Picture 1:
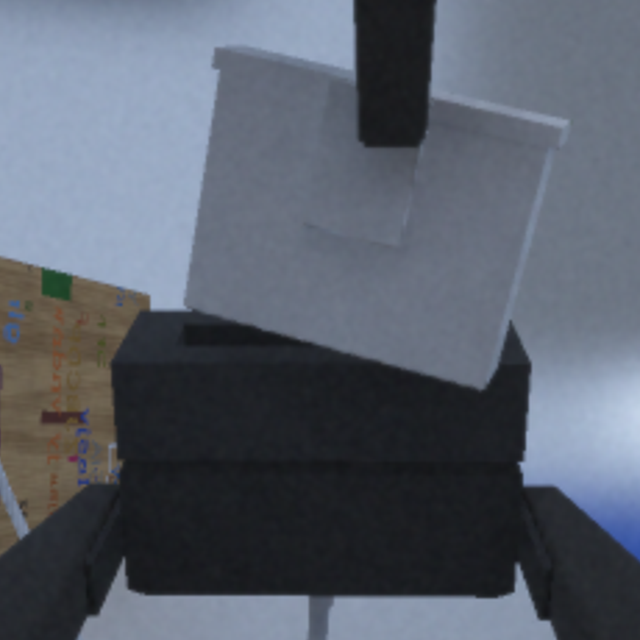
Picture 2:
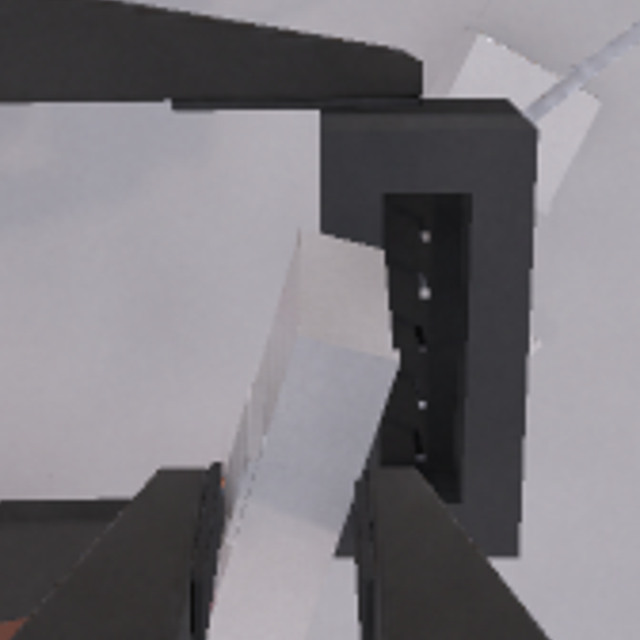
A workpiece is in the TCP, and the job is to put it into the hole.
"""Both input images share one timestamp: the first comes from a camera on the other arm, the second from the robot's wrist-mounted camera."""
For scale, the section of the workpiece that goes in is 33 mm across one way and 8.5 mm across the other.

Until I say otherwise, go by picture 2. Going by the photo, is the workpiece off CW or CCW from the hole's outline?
It's off 16° CW.
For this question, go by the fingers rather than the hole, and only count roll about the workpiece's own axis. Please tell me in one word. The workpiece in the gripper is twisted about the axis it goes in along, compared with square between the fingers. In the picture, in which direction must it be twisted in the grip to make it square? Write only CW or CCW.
CCW
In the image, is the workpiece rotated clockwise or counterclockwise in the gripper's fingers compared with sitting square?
clockwise
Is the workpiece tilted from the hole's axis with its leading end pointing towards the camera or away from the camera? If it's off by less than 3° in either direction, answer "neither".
towards
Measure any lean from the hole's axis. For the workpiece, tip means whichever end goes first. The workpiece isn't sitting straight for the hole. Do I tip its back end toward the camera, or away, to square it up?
Toward
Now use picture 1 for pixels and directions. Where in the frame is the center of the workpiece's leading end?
(340, 339)
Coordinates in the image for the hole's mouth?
(321, 335)
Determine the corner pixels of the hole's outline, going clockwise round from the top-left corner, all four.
(184, 324), (460, 325), (467, 346), (174, 345)
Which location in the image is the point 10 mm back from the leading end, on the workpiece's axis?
(359, 247)
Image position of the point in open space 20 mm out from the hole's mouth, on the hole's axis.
(321, 160)
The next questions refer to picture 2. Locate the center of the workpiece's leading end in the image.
(297, 382)
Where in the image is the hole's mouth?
(424, 353)
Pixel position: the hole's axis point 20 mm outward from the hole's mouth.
(437, 407)
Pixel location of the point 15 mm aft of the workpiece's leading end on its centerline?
(295, 453)
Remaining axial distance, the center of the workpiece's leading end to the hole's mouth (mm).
3.4 mm
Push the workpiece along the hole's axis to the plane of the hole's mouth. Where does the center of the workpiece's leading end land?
(297, 373)
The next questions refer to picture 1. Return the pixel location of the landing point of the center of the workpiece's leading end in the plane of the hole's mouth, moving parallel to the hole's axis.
(340, 370)
